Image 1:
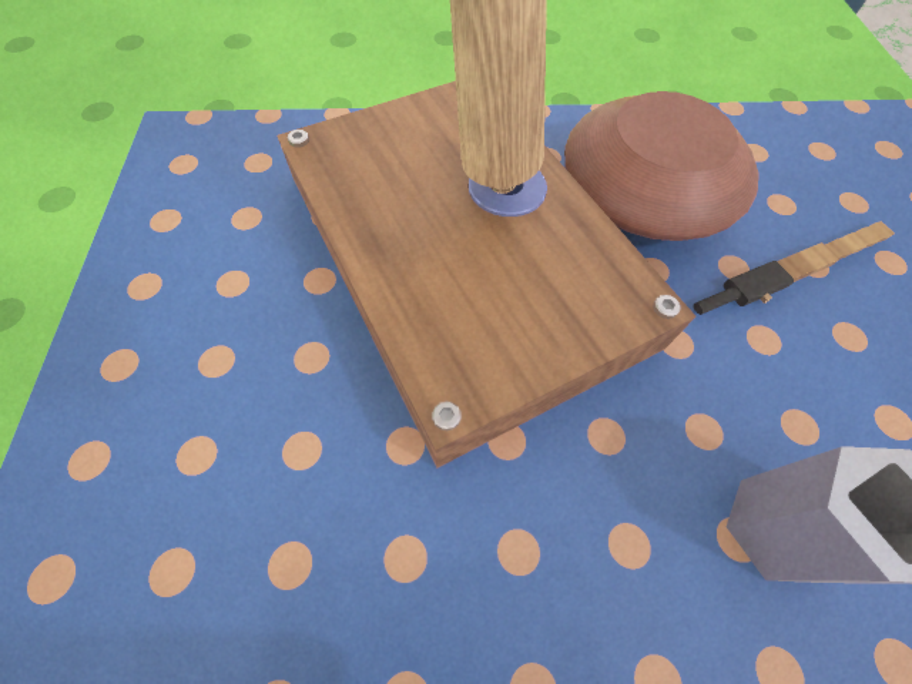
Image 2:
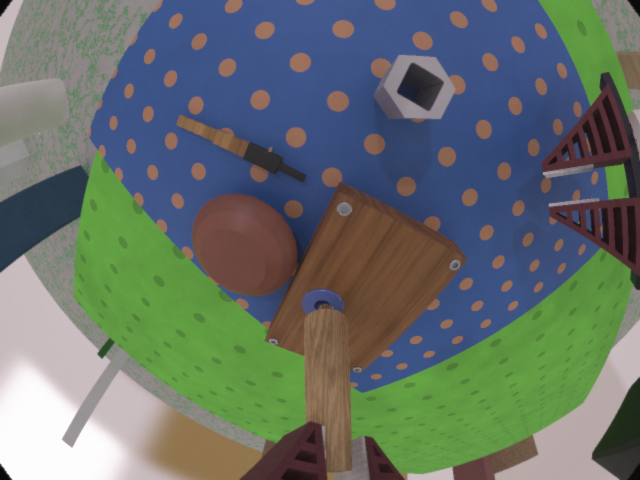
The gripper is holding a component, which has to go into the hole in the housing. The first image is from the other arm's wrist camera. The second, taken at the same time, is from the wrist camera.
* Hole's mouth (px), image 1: (507, 183)
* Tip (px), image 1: (503, 184)
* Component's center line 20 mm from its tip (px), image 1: (501, 125)
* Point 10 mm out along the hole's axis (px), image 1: (512, 155)
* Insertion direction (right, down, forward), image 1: [-0.02, 0.46, 0.89]
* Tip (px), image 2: (325, 308)
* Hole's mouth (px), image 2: (322, 306)
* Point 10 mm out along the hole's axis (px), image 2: (320, 319)
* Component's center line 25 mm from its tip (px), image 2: (326, 347)
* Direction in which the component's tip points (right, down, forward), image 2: [-0.01, -0.54, 0.84]
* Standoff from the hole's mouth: 0.7 mm
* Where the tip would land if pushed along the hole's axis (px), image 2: (325, 307)
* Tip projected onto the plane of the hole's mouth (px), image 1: (502, 185)

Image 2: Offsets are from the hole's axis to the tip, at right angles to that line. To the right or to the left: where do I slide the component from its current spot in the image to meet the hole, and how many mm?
To the left, 1.7 mm

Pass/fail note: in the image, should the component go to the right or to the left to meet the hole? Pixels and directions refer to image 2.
To the left

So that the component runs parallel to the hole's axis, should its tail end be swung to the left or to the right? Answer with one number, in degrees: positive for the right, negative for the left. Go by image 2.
-7

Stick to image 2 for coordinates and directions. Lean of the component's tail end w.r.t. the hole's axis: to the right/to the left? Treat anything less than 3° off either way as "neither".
Right

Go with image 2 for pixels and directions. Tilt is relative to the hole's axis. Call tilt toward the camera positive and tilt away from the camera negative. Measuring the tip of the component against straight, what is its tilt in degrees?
+4°

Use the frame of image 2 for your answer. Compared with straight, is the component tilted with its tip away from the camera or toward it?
It's tilted with its tip toward the camera.
